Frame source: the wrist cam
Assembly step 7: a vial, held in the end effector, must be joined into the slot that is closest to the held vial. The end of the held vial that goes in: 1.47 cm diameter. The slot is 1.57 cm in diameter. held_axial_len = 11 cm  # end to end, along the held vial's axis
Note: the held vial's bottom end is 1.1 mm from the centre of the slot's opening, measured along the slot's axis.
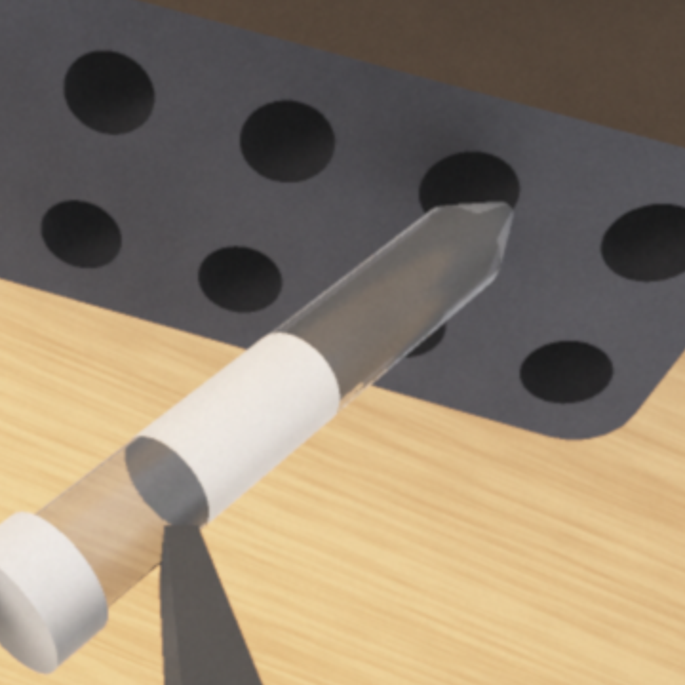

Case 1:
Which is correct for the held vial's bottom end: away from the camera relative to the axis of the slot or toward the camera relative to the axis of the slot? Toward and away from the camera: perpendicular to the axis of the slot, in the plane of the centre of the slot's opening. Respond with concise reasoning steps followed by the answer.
Tip at (502, 212), slot at (468, 192)
Gap along the axis ≈ 1.1 mm
Pushed straight in, it lands at (502, 208)
Its miss has a component of 17.3 px away from the camera
Scale that way ≈ 5.11 px/mm
Offset = 17.3 / 5.11 = 3.4 mm
Final answer: Away
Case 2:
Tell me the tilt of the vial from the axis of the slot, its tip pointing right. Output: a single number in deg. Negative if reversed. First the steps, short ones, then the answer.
Tip at (502, 212)
50 mm back along its center line: (315, 363)
If it were straight, that would be at (500, 430)
The difference has a component of 187.0 px left
At about 7.49 px/mm, that's 187.0 / 7.49 = 25.0 mm
Its tail end leans asin(25.0 / 50) = 30° that way, so its tip points right
Final answer: +30
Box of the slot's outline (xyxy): [418, 151, 520, 232]
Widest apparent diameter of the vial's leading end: 23 px
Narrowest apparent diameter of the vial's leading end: 19 px
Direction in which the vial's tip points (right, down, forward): [0.71, -0.52, 0.47]
